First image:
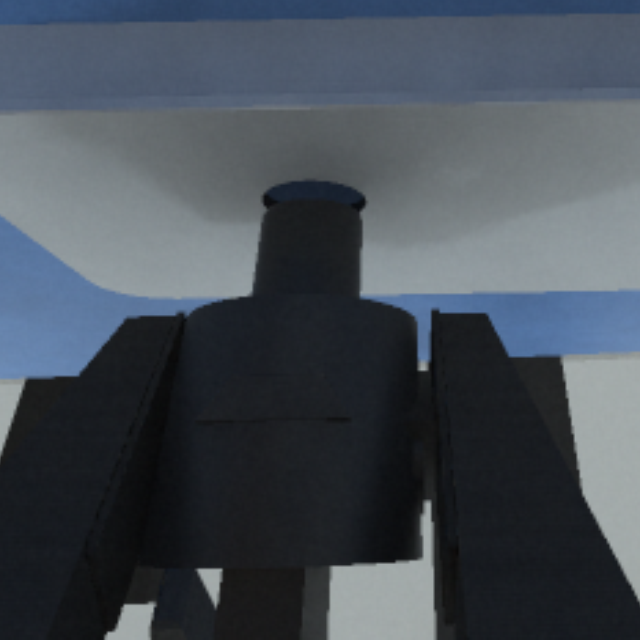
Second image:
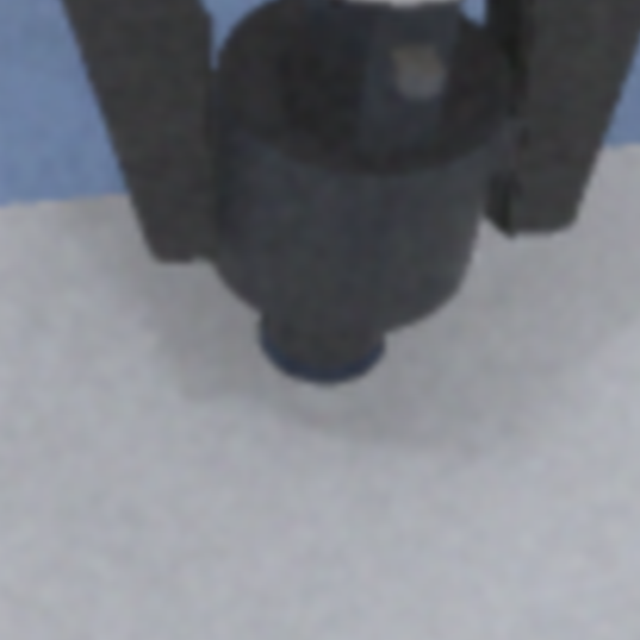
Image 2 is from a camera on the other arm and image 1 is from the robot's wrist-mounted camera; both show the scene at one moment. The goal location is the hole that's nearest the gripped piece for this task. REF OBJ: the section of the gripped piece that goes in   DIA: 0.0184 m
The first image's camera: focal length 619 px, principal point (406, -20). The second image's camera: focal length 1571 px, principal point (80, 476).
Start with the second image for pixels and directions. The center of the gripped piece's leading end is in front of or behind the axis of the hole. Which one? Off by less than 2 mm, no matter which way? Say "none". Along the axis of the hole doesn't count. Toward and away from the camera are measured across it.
none
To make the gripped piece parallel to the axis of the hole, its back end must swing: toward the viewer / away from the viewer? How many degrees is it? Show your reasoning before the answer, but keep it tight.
If it were straight, the gripped piece would be seen about 43° from end-on
It's seen about 43° from end-on
Its back end leans 43 - 43 = 0°
Answer: 0 deg
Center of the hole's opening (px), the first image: (314, 201)
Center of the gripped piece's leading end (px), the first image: (313, 217)
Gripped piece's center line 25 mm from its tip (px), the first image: (299, 375)
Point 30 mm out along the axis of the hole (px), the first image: (298, 391)
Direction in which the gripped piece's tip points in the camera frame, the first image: [-0.01, -0.75, 0.66]
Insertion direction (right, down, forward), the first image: [-0.01, -0.75, 0.66]
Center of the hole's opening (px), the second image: (321, 335)
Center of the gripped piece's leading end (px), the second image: (323, 323)
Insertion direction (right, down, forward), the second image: [0.01, 0.60, 0.80]
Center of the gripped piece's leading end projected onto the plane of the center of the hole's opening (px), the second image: (321, 335)
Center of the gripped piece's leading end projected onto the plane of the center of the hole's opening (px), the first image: (314, 201)
